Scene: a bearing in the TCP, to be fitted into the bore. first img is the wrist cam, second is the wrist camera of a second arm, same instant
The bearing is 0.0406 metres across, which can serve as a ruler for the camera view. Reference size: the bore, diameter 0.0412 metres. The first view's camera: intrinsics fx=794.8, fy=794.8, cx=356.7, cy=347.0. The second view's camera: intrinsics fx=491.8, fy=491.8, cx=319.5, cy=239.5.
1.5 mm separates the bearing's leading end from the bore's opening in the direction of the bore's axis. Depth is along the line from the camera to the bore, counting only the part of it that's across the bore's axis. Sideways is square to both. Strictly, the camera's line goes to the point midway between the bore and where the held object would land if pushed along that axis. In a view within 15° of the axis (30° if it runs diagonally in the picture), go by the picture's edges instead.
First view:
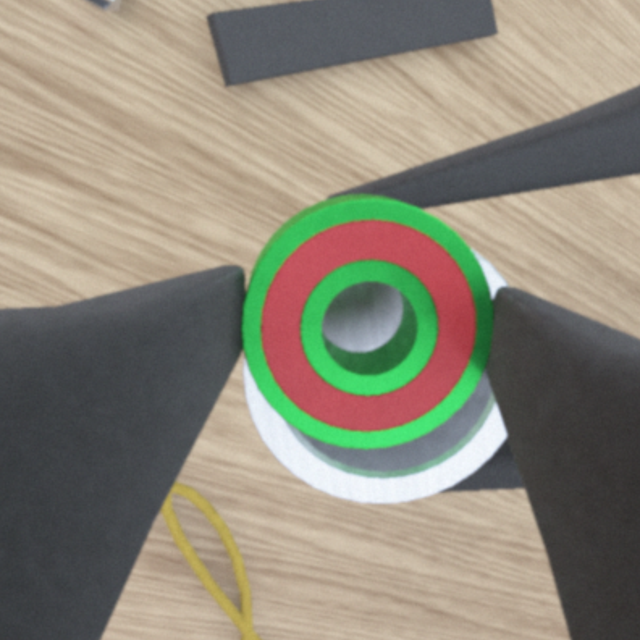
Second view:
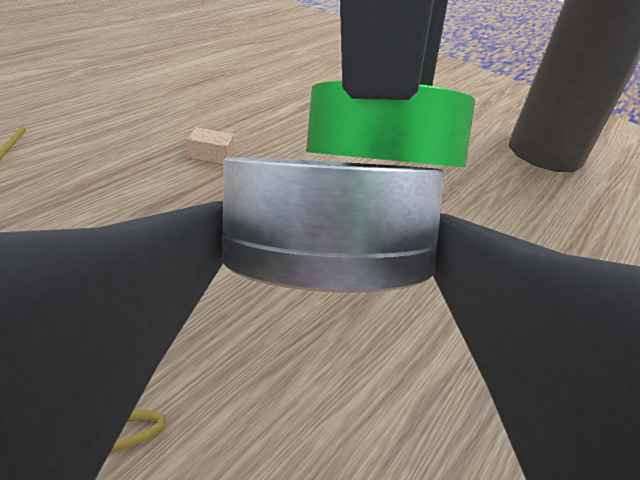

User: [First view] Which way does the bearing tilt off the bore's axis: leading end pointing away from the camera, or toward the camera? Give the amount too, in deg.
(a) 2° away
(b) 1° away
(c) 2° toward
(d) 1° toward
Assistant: a
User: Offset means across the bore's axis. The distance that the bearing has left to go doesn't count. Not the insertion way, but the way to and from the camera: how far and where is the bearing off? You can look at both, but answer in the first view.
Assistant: 13.6 mm too close to the camera
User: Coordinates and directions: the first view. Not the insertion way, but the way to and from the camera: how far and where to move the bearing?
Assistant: 13.6 mm farther from the camera
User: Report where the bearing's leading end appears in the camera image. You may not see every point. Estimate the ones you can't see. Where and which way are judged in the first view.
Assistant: (359,309)
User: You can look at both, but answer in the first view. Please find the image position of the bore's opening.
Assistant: (389,372)
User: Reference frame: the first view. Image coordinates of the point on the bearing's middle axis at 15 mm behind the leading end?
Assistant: (368,327)
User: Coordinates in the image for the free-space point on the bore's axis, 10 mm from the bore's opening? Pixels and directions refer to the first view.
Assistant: (397,389)
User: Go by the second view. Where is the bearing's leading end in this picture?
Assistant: (384,159)
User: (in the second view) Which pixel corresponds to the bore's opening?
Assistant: (333,163)
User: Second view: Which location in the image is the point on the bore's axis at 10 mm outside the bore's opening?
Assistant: (335,122)
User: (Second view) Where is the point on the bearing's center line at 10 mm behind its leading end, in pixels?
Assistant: (389,119)
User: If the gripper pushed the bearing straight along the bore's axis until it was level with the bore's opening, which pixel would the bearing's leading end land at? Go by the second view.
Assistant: (383,165)
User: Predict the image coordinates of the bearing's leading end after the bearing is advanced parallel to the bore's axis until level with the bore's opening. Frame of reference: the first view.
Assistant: (358,307)
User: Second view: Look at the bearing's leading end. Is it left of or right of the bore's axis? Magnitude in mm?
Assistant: Right, 12.8 mm
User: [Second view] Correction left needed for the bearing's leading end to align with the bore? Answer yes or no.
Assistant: Yes
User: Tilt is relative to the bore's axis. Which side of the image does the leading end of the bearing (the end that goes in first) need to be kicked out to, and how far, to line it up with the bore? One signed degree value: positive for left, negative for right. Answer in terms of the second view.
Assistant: -2°
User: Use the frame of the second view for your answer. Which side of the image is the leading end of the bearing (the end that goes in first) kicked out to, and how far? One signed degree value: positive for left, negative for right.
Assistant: 2°
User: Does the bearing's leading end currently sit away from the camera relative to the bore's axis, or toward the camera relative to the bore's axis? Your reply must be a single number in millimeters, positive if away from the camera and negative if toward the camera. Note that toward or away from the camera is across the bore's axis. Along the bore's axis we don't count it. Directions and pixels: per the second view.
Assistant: 4.5
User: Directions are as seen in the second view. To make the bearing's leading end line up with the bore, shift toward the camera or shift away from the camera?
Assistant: Toward
